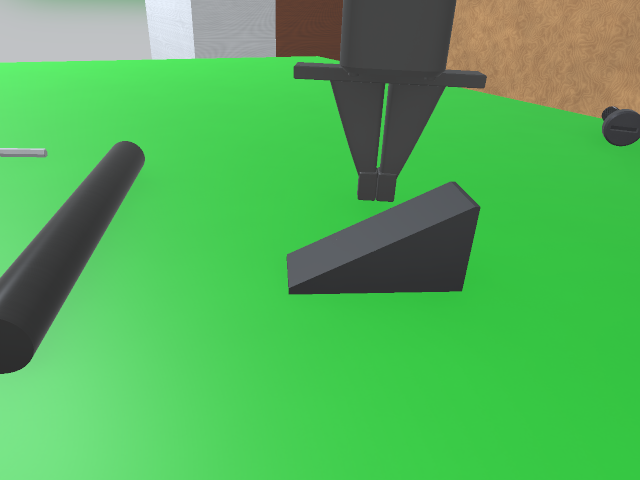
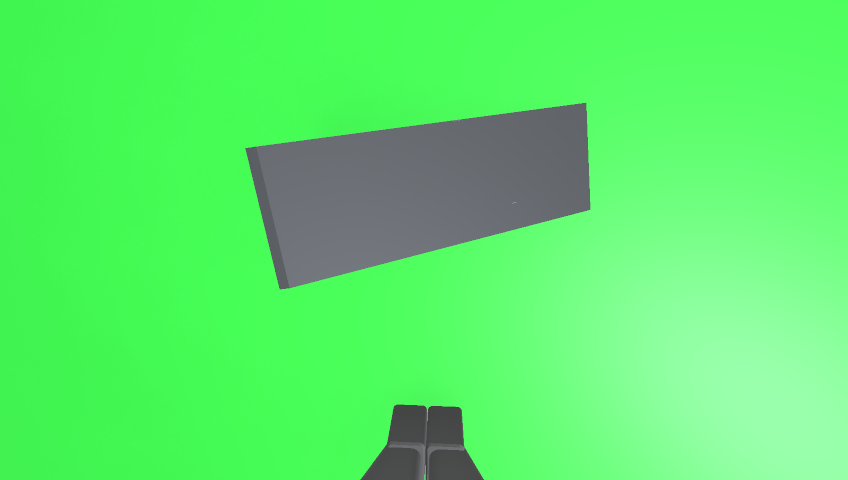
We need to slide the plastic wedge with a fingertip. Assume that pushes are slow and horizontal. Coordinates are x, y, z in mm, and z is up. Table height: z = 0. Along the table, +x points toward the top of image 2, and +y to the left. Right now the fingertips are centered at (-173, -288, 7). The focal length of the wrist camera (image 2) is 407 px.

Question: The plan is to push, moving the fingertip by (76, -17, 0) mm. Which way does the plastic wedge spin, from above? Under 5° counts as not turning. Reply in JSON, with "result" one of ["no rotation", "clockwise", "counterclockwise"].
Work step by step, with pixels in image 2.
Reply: The push goes from (427, 423) to (497, 160).
In image 2, it goes mostly up.
The center of mass is at (408, 186).
The push's line passes right of the center of mass.
Pushing up, right of the center of mass, turns it counterclockwise.
Answer: {"result": "counterclockwise"}
